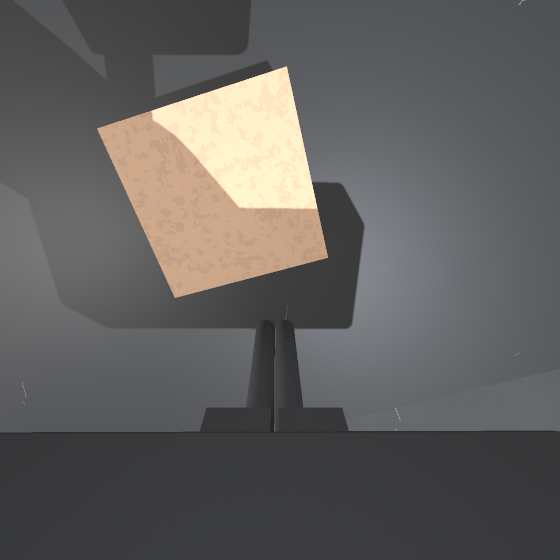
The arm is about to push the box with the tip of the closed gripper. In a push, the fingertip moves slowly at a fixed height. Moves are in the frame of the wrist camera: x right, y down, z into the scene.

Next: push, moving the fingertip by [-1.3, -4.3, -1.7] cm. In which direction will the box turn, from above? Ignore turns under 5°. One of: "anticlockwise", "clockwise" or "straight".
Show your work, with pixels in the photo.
The push goes from [275, 328] to [246, 240].
In the photo, it goes mostly up.
The center of mass is at [228, 196].
The push's line passes through the center of mass.
Pushing up, through the center of mass, slides it with almost no turn.
Answer: straight

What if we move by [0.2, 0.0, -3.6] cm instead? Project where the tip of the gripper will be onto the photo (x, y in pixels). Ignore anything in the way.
[279, 345]

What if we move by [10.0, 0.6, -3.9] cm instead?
[548, 364]

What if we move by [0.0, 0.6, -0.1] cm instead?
[275, 340]

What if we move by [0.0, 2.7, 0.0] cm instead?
[275, 381]
